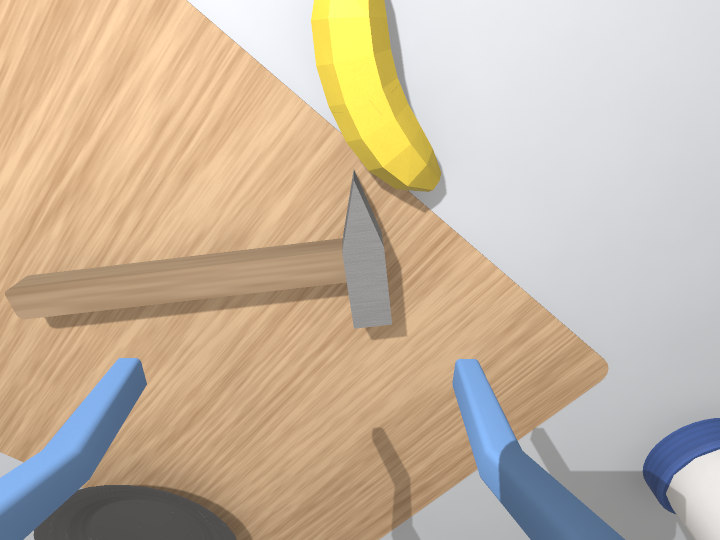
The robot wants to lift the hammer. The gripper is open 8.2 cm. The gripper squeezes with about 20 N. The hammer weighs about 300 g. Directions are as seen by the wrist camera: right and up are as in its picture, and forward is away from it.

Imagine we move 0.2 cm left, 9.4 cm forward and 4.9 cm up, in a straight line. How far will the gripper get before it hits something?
All the way
